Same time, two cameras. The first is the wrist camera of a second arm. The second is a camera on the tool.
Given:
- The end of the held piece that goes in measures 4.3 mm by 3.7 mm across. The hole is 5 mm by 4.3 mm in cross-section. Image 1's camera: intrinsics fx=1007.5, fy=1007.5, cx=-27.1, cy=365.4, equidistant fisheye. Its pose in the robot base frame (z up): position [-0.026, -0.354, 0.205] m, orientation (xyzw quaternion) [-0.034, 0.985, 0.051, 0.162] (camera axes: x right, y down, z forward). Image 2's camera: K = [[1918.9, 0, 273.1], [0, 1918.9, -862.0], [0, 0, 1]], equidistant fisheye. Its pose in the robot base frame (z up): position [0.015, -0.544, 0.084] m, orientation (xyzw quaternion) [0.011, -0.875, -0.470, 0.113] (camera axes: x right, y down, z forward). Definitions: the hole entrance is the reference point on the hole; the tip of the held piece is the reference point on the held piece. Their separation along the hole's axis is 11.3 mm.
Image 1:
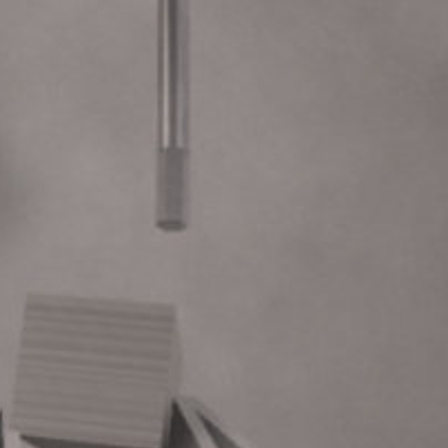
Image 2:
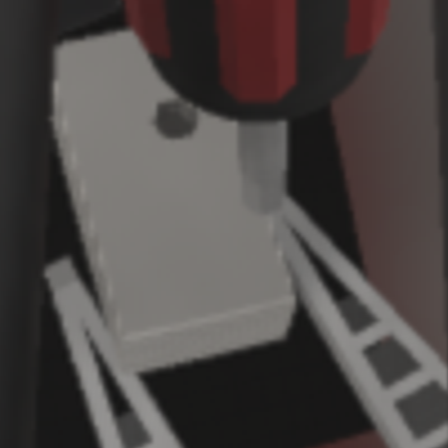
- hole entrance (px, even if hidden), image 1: [135, 334]
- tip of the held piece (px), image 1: [172, 227]
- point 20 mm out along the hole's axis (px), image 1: [149, 195]
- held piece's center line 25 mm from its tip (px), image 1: [173, 52]
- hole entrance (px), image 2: [175, 118]
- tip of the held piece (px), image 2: [264, 196]
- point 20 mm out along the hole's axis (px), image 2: [181, 47]
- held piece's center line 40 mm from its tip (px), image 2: [259, 35]
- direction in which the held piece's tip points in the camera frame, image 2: [0.01, 0.77, 0.64]
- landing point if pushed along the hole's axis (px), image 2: [256, 229]
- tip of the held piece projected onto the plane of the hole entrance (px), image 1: [163, 315]
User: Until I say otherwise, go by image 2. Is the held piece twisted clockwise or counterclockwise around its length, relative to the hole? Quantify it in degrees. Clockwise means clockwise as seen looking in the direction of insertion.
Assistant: Hard to tell from this view: probably between 4° clockwise and 24° counterclockwise. I'd look again from closer, or from another side.
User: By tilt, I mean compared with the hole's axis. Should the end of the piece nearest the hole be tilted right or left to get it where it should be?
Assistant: left
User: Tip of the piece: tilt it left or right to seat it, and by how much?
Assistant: Left by 4°
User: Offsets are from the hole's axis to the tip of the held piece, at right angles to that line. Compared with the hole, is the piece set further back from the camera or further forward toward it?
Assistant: Further forward
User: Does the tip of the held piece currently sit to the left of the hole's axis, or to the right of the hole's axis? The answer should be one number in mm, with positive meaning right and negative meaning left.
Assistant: 9.6
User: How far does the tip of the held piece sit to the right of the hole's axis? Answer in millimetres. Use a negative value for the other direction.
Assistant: 9.6
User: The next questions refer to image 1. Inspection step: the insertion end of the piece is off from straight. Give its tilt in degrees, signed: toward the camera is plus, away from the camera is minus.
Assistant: 2°
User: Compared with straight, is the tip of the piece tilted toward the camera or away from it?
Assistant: The tip is tilted 2° toward the camera.
